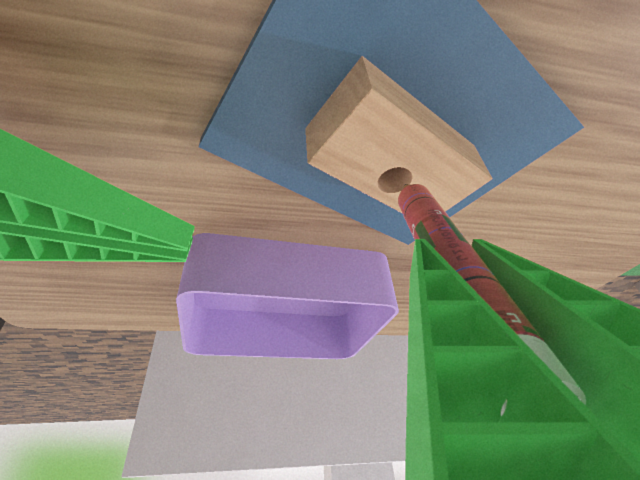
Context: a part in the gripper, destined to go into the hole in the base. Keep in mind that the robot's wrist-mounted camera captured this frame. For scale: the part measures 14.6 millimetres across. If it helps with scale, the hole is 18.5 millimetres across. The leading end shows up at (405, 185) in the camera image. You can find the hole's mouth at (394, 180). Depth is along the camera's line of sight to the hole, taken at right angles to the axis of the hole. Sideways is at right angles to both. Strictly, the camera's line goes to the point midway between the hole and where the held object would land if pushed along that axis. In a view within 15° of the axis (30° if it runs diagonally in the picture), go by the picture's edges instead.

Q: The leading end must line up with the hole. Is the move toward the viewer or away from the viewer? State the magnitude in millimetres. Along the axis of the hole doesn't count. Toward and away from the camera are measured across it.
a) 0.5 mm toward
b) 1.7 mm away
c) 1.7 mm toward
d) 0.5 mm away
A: b
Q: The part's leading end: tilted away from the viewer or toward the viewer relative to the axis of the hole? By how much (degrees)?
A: Away, 26°
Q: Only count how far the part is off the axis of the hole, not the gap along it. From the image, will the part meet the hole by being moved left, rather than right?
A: Yes
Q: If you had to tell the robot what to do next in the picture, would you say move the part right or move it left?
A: I'd say move it left.
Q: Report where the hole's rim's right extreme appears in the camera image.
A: (412, 174)
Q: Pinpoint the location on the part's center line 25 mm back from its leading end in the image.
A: (416, 203)
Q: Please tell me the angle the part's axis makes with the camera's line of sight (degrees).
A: 22°
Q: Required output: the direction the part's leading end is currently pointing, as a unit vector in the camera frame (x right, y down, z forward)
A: [0.06, -0.46, 0.89]
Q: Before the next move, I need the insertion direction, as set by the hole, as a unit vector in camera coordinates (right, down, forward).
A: [-0.05, -0.79, 0.60]
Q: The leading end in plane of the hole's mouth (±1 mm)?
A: No
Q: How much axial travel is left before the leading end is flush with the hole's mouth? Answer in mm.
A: 7.3 mm
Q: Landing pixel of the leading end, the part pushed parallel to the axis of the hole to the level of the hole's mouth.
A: (402, 175)
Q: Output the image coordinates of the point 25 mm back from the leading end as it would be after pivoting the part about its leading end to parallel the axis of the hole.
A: (417, 222)
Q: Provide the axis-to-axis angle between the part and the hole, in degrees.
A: 26°
